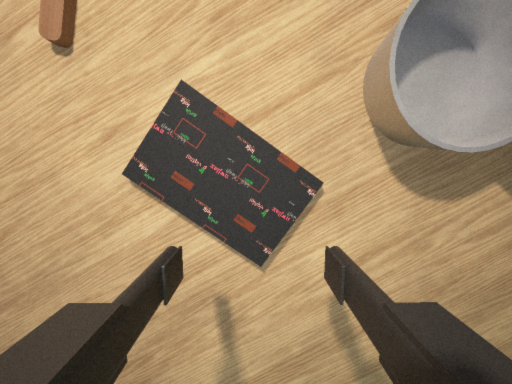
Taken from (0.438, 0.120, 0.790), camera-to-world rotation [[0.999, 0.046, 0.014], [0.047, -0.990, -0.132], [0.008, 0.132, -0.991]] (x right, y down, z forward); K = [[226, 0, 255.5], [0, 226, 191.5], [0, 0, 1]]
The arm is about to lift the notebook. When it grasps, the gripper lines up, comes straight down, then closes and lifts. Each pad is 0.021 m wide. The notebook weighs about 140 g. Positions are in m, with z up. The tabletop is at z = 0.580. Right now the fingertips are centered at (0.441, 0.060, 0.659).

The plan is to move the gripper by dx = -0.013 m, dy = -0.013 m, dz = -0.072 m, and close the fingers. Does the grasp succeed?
No

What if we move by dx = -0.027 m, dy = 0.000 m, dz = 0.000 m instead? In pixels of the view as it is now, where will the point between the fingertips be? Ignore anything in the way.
(209, 260)

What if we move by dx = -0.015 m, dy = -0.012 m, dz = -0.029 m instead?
(232, 258)

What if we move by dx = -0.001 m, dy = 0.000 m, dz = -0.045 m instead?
(253, 237)

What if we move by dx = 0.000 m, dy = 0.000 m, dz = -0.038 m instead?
(254, 240)
